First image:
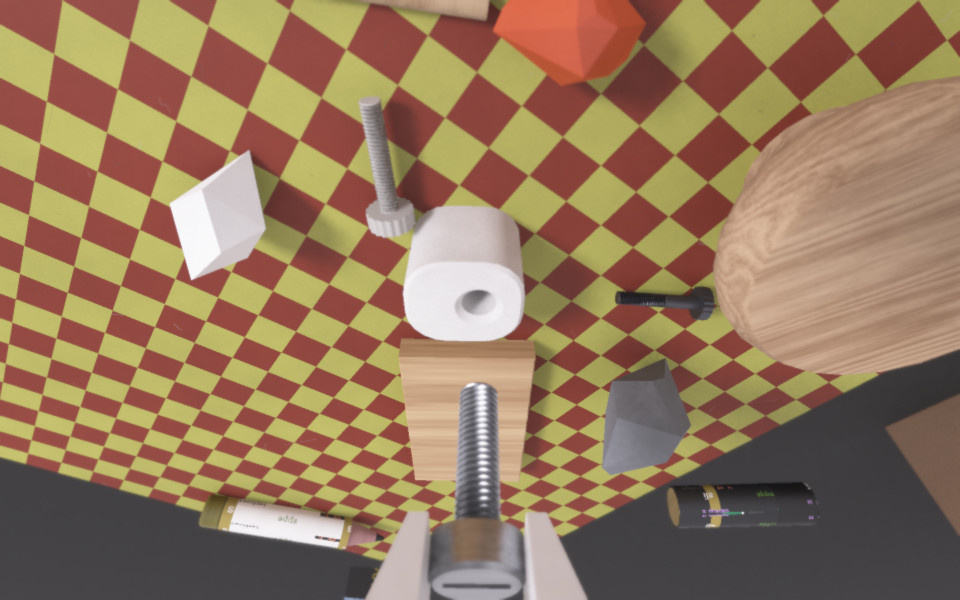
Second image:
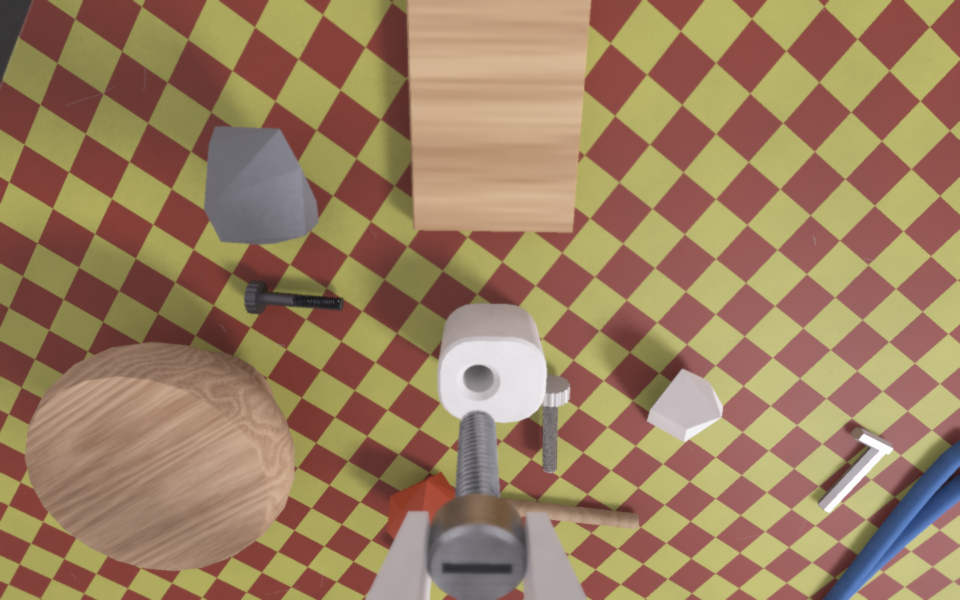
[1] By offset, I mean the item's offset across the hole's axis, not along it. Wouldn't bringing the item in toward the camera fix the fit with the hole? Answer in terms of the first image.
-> Yes
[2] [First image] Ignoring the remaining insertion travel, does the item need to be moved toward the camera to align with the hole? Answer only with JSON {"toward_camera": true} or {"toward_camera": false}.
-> {"toward_camera": true}
